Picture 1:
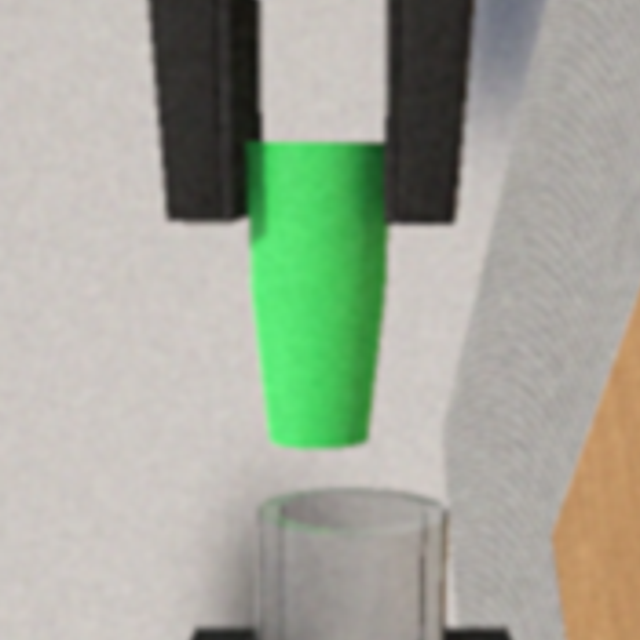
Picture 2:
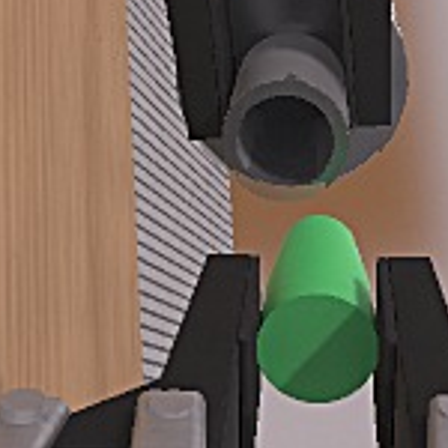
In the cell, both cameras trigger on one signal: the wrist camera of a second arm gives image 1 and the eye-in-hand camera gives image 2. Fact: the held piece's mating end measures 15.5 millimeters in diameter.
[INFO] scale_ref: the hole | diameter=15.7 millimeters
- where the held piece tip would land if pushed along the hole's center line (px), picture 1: (319, 473)
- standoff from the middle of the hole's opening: 4.2 mm
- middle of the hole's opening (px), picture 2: (285, 142)
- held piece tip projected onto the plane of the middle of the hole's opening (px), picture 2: (318, 239)
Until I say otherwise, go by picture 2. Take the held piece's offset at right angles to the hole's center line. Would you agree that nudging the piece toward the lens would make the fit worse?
No
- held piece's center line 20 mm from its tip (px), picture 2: (318, 303)
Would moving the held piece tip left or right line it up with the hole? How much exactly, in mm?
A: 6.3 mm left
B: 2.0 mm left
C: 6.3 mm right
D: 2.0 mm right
A
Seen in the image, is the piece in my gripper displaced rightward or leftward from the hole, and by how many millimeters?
Rightward, 6.3 mm
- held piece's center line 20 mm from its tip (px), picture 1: (319, 267)
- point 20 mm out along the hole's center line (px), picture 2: (280, 185)
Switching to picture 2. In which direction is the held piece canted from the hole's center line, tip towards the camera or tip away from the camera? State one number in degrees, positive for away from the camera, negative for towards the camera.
0
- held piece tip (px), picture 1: (319, 438)
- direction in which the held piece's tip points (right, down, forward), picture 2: [0.02, -0.34, 0.94]
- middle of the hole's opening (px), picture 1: (352, 510)
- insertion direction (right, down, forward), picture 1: [-0.01, 0.96, 0.29]
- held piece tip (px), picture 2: (318, 249)
